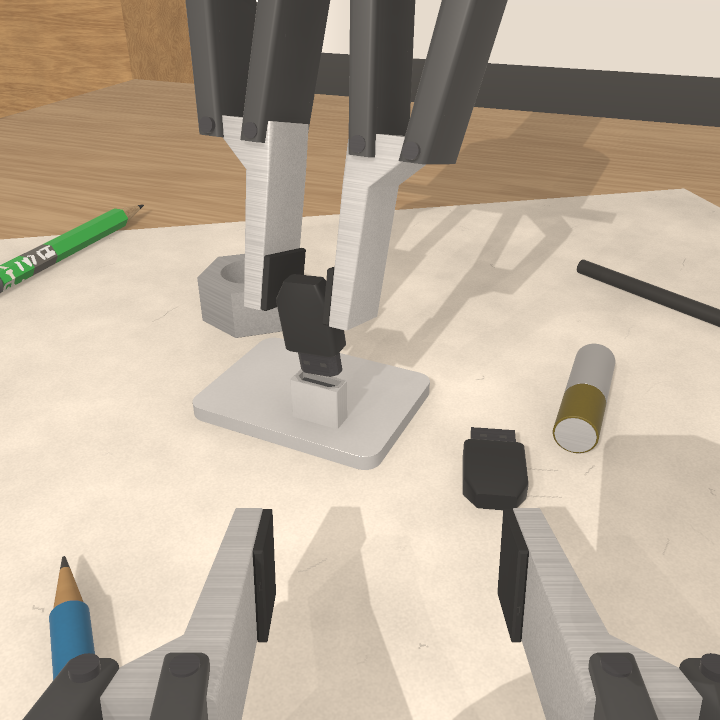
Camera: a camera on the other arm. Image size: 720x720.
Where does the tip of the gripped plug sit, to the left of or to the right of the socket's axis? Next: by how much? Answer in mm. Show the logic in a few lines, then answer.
Tip at (320, 371), socket at (318, 380)
Gap along the axis ≈ 2.8 mm
Pushed straight in, it lands at (320, 378)
Its miss has a component of 2.1 px right
Scale that way ≈ 3.09 px/mm
Offset = 2.1 / 3.09 = 0.7 mm
Answer: 0.7 mm right
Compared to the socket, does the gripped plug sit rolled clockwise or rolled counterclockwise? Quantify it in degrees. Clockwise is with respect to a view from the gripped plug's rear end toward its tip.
1 degree clockwise
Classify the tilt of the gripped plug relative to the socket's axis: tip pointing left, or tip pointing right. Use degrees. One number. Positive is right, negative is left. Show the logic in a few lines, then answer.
Tip at (320, 371)
30 mm back along its center line: (305, 287)
If it were straight, that would be at (317, 287)
The difference has a component of 12.3 px left
At about 3.33 px/mm, that's 12.3 / 3.33 = 3.7 mm
Its rear end leans asin(3.7 / 30) = 7° that way, so its tip points right
Answer: +7
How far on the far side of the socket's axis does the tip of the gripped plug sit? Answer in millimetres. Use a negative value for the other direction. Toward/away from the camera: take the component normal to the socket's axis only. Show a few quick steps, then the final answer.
Tip at (320, 371), socket at (318, 380)
Gap along the axis ≈ 2.8 mm
Pushed straight in, it lands at (320, 378)
Its miss has a component of 1.1 px to the far side
Scale that way ≈ 1.67 px/mm
Offset = 1.1 / 1.67 = 0.7 mm
Answer: +0.7
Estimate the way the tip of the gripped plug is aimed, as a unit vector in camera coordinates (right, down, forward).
[0.12, 0.85, 0.52]
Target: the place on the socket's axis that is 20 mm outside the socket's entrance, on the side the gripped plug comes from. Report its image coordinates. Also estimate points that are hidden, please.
(316, 325)
